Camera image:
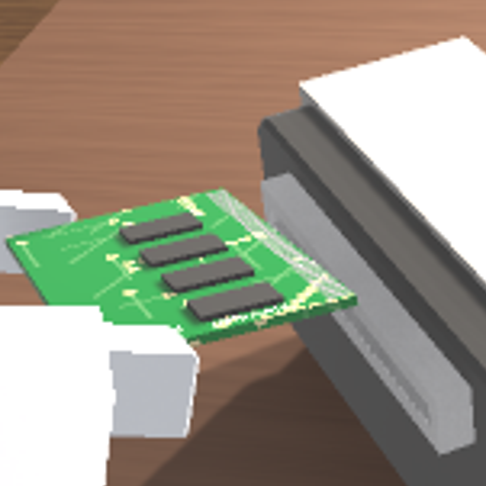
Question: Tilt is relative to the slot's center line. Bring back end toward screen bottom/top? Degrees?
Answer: Toward screen bottom, 4°
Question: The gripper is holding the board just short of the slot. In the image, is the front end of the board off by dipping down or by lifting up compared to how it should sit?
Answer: down
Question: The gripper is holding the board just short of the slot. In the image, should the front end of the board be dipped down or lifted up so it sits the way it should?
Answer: up
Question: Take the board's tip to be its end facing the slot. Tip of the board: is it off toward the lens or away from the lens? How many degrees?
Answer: Away from the lens, 2°
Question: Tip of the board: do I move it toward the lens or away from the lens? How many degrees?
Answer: Toward the lens, 2°
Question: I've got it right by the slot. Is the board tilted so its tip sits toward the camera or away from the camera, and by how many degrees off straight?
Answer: Tip away from the camera, 2°
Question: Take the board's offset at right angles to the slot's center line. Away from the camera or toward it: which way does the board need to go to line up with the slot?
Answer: away
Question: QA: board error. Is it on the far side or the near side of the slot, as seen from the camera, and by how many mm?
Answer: Near side, 7.9 mm
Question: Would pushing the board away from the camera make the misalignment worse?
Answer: No
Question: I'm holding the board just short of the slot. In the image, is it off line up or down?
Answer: up
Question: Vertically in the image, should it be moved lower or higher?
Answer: Lower
